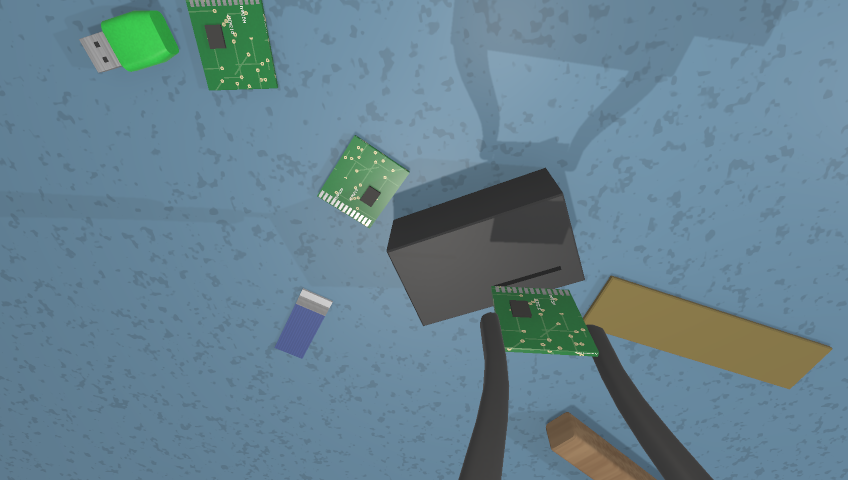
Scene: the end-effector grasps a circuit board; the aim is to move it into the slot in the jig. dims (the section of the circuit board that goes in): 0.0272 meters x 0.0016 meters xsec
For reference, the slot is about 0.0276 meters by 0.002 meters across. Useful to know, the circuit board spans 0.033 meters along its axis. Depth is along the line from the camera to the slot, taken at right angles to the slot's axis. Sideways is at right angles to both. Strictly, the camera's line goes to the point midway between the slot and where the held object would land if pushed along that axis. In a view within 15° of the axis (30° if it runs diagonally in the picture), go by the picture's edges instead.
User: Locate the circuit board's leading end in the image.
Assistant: (529, 289)
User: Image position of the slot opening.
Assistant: (526, 277)
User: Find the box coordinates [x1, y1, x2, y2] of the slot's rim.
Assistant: [493, 265, 561, 289]
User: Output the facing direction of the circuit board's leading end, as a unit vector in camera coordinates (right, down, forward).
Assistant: [0.05, -0.44, 0.90]
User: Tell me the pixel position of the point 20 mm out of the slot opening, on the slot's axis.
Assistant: (536, 308)
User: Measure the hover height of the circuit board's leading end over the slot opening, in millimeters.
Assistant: 19.8
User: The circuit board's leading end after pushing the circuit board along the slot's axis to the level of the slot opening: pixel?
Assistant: (520, 260)
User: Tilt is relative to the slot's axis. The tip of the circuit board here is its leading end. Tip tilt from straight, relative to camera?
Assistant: 2° away from the camera.
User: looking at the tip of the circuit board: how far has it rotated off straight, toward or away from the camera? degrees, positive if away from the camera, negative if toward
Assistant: +2°
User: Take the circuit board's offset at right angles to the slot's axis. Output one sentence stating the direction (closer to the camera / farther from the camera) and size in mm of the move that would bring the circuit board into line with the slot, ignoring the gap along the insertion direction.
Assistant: Move it 8.7 mm farther from the camera.
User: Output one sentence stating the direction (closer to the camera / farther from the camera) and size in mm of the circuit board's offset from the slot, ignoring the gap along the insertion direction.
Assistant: The circuit board is 8.7 mm closer to the camera.
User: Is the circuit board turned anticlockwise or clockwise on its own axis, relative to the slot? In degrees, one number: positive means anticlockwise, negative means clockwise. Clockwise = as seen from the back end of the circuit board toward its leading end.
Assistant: -23
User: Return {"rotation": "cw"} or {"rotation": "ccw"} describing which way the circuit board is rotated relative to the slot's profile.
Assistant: {"rotation": "cw"}
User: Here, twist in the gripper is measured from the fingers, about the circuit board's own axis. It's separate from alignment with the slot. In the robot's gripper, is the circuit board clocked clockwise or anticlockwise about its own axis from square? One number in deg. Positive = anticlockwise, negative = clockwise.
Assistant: 6
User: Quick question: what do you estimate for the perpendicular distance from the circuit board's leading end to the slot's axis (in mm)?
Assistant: 8.7
